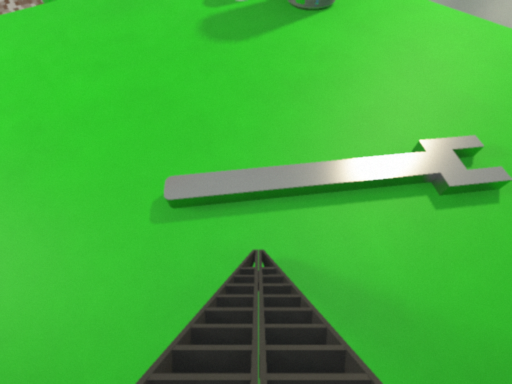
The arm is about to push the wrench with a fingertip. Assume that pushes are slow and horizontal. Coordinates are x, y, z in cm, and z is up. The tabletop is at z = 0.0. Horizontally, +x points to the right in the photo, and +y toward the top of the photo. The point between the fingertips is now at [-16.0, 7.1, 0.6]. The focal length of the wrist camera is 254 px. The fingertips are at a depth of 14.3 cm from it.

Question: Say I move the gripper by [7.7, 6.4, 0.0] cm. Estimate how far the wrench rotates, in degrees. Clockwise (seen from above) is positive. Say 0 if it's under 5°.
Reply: 0
